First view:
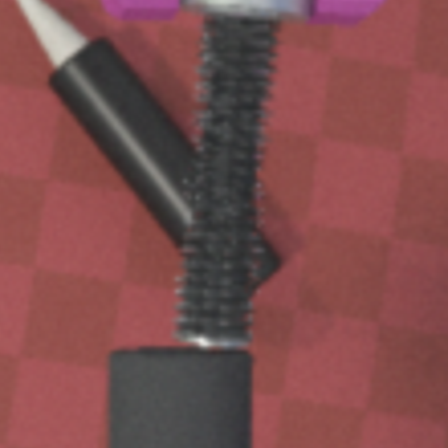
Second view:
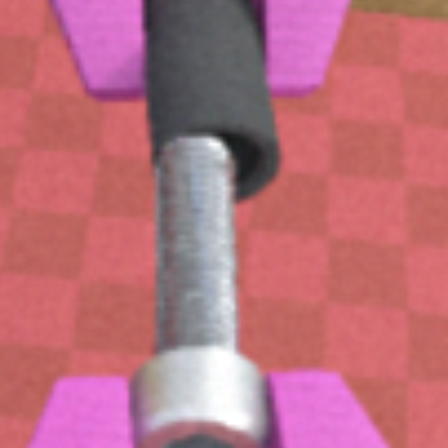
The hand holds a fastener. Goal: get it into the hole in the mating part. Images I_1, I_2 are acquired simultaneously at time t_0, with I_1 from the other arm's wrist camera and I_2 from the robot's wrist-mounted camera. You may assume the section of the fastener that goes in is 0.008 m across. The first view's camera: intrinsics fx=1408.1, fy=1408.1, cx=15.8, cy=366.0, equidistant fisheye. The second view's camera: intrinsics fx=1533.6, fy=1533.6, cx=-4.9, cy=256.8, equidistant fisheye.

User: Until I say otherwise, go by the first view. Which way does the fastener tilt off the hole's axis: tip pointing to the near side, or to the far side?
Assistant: Far side

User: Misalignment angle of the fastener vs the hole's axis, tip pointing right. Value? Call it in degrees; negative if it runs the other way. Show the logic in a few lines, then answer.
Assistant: Tip at [211, 341]
30 mm back along its center line: [241, 15]
If it were straight, that would be at [211, 16]
The difference has a component of 29.7 px right
At about 10.91 px/mm, that's 29.7 / 10.91 = 2.7 mm
Its tail end leans asin(2.7 / 30) = 5° that way, so its tip points left
Final answer: -5
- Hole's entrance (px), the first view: [180, 351]
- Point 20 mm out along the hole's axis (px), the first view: [181, 135]
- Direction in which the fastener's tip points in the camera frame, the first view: [-0.08, 0.98, 0.15]
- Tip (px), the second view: [194, 163]
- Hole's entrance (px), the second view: [217, 166]
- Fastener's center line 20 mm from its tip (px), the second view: [196, 307]
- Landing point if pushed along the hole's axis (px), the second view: [193, 156]
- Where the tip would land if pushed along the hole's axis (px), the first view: [211, 352]

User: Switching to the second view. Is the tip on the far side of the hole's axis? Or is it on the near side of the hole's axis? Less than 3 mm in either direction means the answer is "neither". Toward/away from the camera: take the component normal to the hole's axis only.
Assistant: neither
